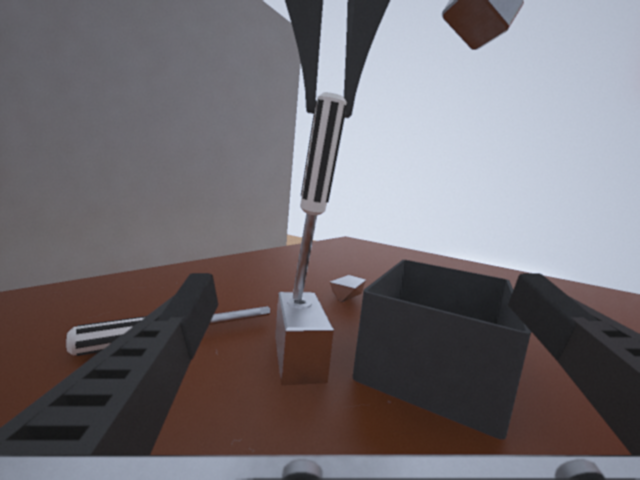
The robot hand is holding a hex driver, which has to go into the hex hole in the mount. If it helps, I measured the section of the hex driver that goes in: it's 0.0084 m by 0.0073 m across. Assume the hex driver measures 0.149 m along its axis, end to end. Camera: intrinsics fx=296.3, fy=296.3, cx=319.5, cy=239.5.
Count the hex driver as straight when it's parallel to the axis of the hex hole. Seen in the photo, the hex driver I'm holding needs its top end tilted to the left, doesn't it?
Yes
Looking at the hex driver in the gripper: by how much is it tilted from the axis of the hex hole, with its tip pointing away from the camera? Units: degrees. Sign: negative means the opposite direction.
+8
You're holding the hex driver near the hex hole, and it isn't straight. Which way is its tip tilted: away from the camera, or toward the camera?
away
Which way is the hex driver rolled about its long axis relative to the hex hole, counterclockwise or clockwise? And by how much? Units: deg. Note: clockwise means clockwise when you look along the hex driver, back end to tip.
Hard to tell from this view: probably between 14 deg clockwise and 30 deg counterclockwise. I'd look again from closer, or from another side.
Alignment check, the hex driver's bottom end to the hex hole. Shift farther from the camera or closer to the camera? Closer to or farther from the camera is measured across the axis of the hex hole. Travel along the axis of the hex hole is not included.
closer
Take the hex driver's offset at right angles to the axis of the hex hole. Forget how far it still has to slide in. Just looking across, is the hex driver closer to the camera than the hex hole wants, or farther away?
farther away
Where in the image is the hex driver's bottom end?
(297, 298)
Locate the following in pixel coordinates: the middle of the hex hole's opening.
(299, 301)
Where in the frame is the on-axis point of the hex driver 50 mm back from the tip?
(307, 239)
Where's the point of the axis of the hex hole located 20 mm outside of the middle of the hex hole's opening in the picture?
(302, 277)
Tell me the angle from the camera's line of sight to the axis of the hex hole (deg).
68 deg
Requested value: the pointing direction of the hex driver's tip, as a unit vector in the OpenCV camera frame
[-0.18, 0.93, 0.31]
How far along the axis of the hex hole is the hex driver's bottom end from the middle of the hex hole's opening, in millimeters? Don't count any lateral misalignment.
1.1 mm
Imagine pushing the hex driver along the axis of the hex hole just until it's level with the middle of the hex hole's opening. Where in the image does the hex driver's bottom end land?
(297, 299)
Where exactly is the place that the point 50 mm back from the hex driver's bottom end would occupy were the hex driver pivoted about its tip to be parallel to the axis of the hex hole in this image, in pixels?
(302, 236)
